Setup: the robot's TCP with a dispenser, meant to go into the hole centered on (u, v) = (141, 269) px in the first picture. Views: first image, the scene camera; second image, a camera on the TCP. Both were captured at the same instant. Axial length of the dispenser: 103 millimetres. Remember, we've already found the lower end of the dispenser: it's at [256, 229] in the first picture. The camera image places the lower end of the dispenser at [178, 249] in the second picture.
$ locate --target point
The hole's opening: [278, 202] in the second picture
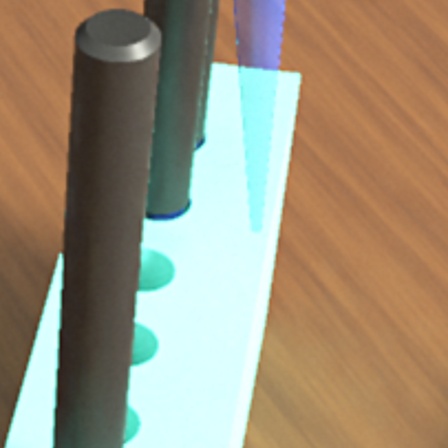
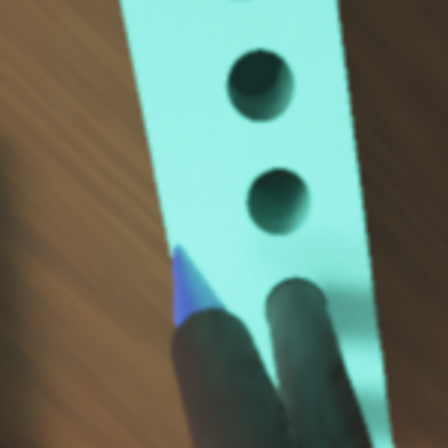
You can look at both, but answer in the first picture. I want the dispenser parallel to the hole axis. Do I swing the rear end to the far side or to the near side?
near side
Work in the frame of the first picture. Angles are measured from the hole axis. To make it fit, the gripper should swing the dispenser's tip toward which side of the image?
Left
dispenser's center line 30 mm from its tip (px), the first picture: [259, 13]
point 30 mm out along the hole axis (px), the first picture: [159, 72]
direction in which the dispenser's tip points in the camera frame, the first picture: [0.12, 0.75, 0.65]
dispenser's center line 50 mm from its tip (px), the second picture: [225, 386]
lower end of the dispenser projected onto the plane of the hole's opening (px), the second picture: [180, 238]
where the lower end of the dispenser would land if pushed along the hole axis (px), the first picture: [250, 272]
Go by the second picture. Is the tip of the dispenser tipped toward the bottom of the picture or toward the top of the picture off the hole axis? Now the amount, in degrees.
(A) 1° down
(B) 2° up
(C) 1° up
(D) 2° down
B
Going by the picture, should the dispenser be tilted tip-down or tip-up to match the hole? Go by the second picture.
tip-down
